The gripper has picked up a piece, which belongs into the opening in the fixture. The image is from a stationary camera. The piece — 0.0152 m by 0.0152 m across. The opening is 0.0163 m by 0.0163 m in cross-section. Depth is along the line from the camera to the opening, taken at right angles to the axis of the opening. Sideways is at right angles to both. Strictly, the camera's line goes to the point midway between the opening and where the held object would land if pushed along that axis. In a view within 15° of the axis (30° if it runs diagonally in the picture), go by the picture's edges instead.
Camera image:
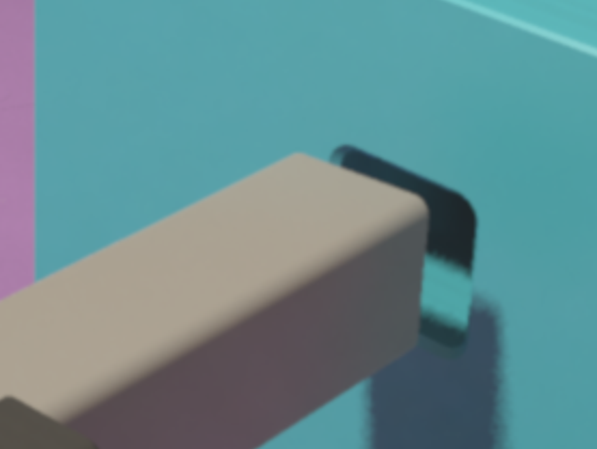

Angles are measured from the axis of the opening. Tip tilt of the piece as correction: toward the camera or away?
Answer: As correction, the tip should be tilted 4° toward the camera.
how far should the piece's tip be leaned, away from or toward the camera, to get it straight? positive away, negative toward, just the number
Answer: -4°
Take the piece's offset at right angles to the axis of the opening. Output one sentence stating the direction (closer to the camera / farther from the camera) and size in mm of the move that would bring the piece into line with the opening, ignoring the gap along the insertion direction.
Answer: Move it 7.2 mm farther from the camera.
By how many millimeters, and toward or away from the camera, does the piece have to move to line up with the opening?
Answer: 7.2 mm away from the camera.
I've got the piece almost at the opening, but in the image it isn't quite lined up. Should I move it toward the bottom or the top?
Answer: bottom
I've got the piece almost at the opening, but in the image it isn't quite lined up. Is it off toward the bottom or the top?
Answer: top
